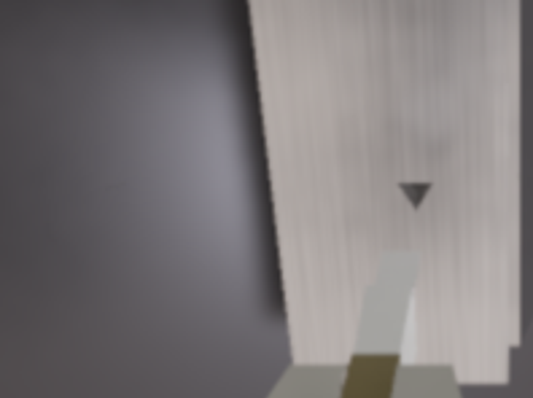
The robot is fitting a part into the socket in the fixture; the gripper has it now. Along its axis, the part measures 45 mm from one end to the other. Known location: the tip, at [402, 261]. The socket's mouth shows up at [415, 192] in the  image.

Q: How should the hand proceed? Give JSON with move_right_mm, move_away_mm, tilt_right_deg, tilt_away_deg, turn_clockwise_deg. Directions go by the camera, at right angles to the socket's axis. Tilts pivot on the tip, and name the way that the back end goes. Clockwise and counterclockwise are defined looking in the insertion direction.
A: {"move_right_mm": 0.0, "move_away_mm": 0.0, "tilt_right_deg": 0, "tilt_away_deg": 0, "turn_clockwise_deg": 0}
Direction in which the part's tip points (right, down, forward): [0.01, -0.47, 0.88]
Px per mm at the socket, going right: 5.7
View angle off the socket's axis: 27.1°
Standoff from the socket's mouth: 24.0 mm
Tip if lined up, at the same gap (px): [402, 261]
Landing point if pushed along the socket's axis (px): [415, 192]
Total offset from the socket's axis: 0.0 mm
